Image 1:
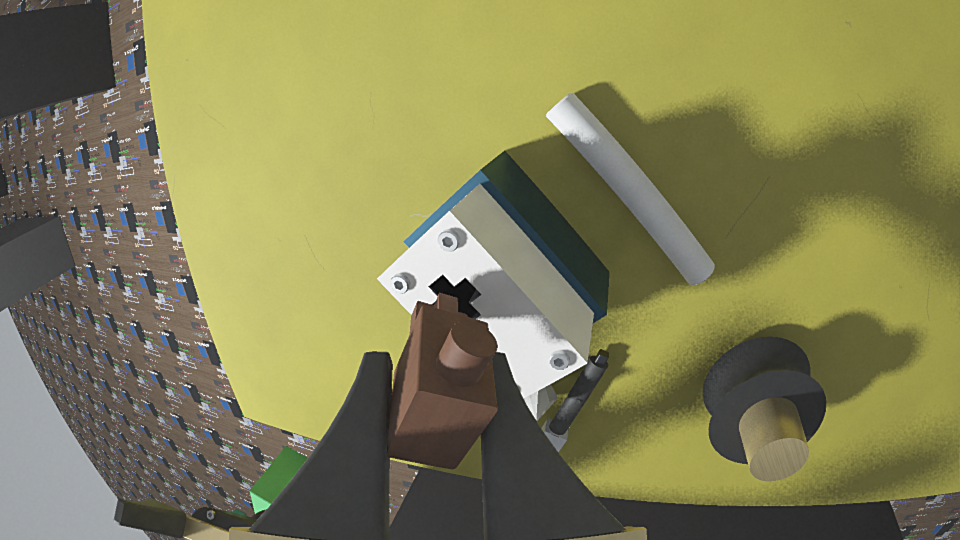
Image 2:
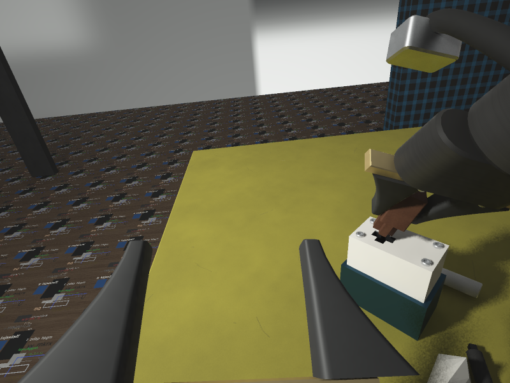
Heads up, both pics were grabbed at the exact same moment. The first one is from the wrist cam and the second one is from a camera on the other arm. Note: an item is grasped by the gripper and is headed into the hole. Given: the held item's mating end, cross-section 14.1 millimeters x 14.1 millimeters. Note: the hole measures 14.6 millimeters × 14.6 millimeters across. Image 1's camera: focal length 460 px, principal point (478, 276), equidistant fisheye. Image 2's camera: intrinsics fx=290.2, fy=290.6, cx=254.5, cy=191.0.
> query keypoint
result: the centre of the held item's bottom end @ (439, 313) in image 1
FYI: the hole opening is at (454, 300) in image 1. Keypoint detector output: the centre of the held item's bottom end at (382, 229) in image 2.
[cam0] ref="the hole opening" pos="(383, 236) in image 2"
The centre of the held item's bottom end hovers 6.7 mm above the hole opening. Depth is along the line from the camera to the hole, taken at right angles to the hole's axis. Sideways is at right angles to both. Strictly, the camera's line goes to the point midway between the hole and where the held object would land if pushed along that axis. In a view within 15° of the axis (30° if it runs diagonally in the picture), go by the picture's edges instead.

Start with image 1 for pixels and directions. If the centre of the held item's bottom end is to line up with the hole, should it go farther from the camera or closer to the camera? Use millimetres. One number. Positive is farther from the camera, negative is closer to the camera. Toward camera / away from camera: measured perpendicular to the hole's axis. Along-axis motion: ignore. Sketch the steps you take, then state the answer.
Image 1: tip at (439, 313), hole at (454, 300)
Image 2: tip at (382, 229), hole at (383, 236)
Let g be the gap along the axis, d the offset away from image 1's camera, and s the offset to the right in image 1
s ≈ -1.3 mm
In image 1 it looks 5.2 mm out along the axis: 0.57 g + 0.82 d + 0.01 s = 5.2
In image 2 it looks 4.5 mm out along the axis: 0.8 g - 0.6 d - 0.05 s = 4.5
Solving: g = 6.8 mm, d = 1.6 mm
So: -1.6
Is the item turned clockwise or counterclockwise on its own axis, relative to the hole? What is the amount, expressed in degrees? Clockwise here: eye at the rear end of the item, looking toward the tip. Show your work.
Across its tip, its midline runs from (415, 307) to (462, 320)
Matched to the hole, that would run from (420, 300) to (457, 326)
So it's rolled about 22° counterclockwise
So: Counterclockwise, 22 degrees
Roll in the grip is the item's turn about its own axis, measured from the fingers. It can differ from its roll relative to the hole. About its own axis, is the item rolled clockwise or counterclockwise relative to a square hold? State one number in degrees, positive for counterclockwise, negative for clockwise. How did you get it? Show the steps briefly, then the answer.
Across its tip, its midline runs from (415, 307) to (462, 320)
Square in the fingers, that would run from (414, 313) to (464, 313)
So it's rolled about 20° clockwise
So: -20
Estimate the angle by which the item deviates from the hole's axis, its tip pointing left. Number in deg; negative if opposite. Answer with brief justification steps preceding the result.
Tip at (439, 313)
30 mm back along its center line: (438, 402)
If it were straight, that would be at (391, 383)
The difference has a component of 49.7 px right
At about 4.63 px/mm, that's 49.7 / 4.63 = 10.7 mm
Its rear end leans asin(10.7 / 30) = 21° that way, so its tip points left
So: +21
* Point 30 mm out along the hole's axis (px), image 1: (411, 364)
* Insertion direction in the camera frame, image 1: [0.28, -0.43, 0.86]
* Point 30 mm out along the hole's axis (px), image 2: (389, 201)
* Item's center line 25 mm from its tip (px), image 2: (401, 203)
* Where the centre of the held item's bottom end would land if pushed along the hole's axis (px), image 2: (381, 237)
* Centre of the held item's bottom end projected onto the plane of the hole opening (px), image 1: (447, 301)
